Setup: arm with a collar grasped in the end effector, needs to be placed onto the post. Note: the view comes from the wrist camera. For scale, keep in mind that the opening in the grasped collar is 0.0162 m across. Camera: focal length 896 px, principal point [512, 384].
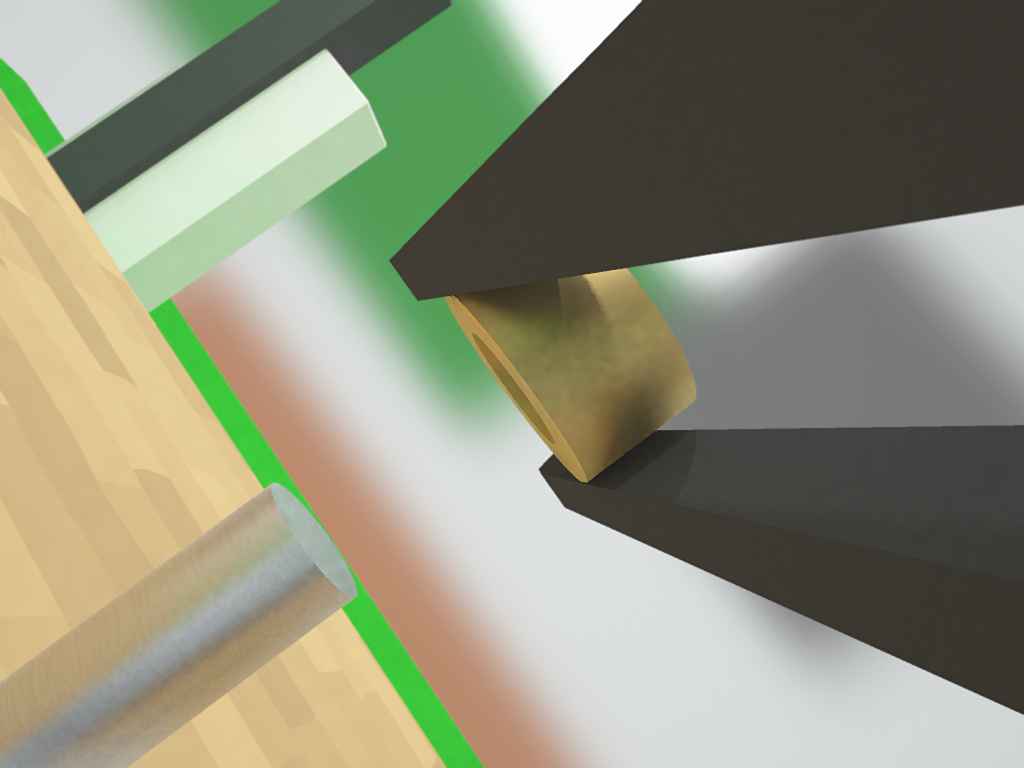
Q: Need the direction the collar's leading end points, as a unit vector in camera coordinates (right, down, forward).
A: [-0.80, 0.59, -0.08]
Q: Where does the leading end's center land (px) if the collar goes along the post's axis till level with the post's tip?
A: [314, 535]
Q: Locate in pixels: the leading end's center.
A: [513, 388]
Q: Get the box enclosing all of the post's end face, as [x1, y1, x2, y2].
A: [270, 483, 356, 597]
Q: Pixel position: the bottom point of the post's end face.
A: [356, 596]
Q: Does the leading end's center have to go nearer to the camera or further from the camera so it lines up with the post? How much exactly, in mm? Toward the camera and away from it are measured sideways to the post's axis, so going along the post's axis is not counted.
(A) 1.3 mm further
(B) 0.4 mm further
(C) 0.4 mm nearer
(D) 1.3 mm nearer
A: D
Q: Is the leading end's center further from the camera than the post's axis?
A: yes
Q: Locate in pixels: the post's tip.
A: [314, 539]
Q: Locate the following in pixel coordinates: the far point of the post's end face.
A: [325, 531]
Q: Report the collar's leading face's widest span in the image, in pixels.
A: 237 px
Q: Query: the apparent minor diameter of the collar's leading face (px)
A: 19 px
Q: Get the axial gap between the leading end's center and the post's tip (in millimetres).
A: 28.0 mm
